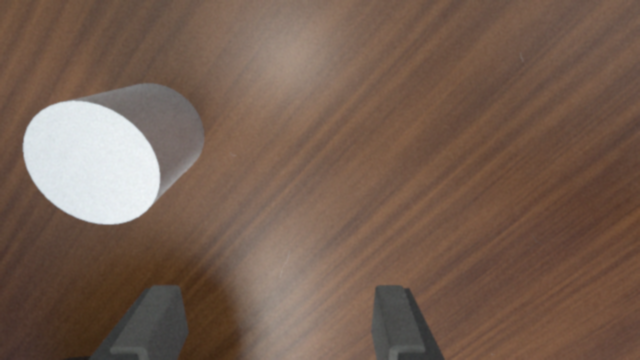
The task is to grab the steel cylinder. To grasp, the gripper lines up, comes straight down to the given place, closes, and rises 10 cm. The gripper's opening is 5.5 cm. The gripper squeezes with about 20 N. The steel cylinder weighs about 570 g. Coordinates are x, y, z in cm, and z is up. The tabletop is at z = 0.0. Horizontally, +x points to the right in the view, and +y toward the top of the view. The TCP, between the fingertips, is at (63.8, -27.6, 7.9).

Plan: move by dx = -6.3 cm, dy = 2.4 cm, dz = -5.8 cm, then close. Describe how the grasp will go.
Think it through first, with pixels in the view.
Open fingertips: (75, 165) and (206, 166)
Their height above the table: 2.1 cm
Way in: clear.
The fingers overlap it by 2.8 cm from their tips.
Width at the pads: 4.3 cm
Once gripped, the pads press on it about 5° from head-on.
Weight: about 570 g
Center of mass: (130, 146), 1.0 cm horizontally from the middle of where it's gripped
The pads can hold that.
Answer: It's held firmly, and lifts cleanly.

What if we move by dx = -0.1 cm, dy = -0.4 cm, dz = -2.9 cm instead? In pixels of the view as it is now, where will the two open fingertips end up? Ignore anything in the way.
(212, 259) and (357, 259)

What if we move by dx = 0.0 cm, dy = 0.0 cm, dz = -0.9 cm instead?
(194, 289) and (368, 289)

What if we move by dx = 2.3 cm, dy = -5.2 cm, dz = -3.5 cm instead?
(281, 340) and (402, 339)

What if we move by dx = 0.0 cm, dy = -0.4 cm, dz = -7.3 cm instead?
(239, 207) and (348, 207)

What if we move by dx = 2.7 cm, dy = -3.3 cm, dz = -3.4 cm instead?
(289, 309) and (418, 308)
